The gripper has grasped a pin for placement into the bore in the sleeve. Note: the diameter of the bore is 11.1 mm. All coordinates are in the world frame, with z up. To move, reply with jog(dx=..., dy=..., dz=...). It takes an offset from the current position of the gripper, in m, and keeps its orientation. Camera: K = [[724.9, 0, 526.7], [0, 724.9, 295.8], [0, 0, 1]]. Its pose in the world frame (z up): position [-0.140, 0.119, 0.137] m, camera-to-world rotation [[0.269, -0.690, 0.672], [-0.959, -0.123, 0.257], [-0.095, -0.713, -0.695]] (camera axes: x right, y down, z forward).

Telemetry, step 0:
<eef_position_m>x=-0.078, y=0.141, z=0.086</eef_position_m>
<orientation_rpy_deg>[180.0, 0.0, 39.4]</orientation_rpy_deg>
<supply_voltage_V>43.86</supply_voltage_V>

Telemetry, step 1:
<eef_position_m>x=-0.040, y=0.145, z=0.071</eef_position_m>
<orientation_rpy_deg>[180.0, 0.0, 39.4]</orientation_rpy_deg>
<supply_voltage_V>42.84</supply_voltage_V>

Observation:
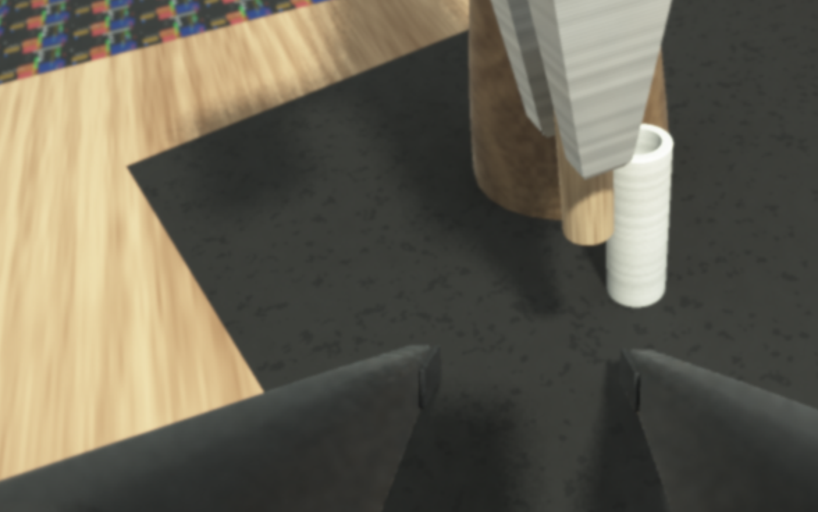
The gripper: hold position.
jog(dx=0.000, dy=0.000, dz=0.000)
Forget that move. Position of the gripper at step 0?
x=-0.078, y=0.141, z=0.086
